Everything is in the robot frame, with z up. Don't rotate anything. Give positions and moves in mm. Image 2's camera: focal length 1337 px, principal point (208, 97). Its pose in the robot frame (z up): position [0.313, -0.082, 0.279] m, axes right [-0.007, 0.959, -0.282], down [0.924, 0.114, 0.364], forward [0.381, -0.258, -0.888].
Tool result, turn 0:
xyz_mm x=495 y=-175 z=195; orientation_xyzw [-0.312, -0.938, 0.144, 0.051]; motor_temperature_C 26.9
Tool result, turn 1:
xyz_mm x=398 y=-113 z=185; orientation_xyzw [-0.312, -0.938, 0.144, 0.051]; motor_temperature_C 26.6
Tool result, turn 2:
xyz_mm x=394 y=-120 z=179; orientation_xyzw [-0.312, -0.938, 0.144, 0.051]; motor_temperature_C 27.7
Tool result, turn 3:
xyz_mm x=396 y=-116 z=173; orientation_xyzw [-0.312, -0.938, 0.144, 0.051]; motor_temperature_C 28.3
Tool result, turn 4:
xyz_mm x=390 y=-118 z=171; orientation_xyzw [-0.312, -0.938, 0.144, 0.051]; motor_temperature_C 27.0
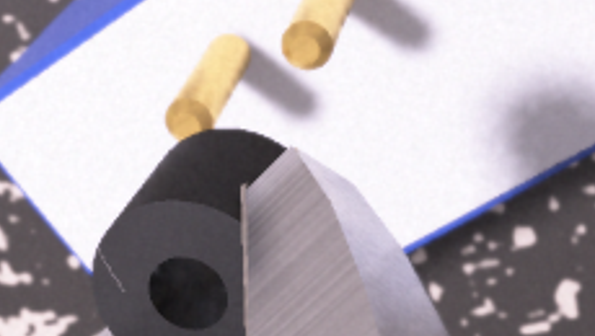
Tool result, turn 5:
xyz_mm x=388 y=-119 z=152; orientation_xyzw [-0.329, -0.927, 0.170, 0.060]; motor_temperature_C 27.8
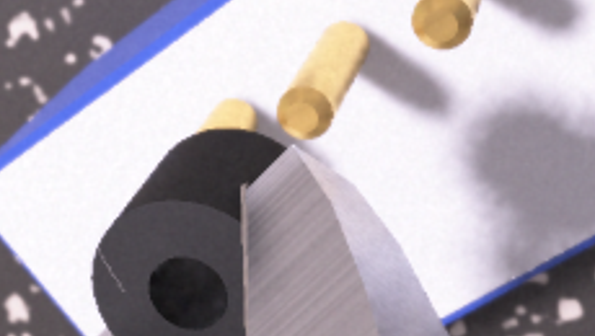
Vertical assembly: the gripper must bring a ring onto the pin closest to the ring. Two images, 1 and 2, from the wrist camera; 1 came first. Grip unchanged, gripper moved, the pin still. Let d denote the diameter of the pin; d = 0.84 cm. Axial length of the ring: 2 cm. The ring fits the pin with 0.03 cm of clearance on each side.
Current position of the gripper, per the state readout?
x=388 y=-119 z=152
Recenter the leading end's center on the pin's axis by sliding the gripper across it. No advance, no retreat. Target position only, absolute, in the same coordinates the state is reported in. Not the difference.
x=389 y=-118 z=152
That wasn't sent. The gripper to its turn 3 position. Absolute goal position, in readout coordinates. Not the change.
x=396 y=-116 z=173
